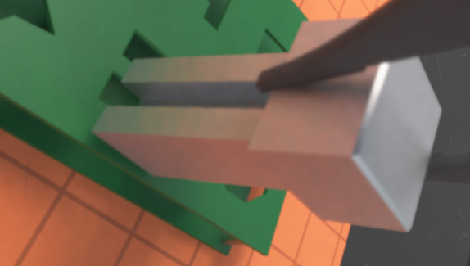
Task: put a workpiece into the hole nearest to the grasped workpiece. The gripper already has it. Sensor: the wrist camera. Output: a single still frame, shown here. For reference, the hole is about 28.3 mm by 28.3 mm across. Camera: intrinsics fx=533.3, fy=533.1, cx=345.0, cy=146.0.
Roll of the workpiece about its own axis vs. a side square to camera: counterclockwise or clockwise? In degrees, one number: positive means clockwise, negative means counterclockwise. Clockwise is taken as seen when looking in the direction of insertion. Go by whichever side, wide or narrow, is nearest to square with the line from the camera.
32
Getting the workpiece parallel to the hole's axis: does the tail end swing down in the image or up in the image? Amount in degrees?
10 degrees up
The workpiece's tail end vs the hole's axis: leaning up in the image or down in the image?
Down
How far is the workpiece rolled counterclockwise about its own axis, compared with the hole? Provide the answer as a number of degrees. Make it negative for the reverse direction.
0
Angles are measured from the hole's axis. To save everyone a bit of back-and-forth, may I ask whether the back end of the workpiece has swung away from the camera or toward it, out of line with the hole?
Away
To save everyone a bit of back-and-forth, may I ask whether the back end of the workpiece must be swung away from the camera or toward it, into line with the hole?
Toward
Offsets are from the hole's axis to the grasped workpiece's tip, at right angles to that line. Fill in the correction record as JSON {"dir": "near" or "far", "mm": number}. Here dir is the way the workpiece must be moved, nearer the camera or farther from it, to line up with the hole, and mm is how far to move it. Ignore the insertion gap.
{"dir": "far", "mm": 10.5}
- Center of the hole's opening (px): [151, 89]
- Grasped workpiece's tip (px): [143, 118]
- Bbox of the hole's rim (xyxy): [104, 32, 191, 145]
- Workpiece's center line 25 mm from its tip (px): [200, 120]
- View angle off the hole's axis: 39 degrees
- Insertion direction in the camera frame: [-0.83, 0.10, 0.55]
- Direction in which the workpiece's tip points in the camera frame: [-0.87, -0.05, 0.48]
